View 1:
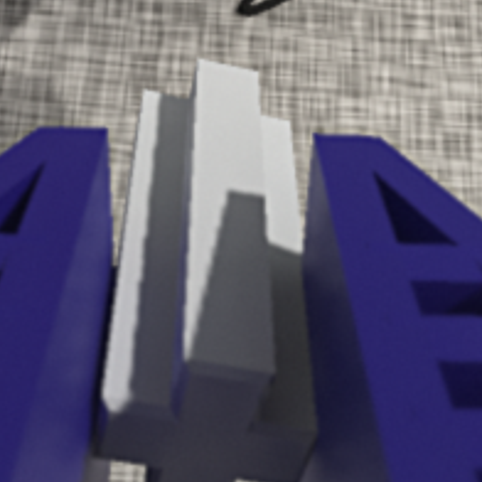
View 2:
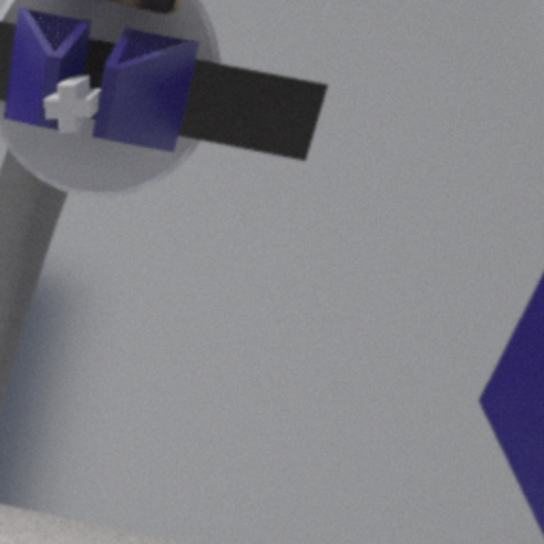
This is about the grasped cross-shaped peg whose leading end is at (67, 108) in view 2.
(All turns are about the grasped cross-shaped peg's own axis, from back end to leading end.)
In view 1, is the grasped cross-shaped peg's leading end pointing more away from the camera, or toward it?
away

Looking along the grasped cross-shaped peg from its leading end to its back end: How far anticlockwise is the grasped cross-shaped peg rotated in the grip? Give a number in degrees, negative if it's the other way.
12
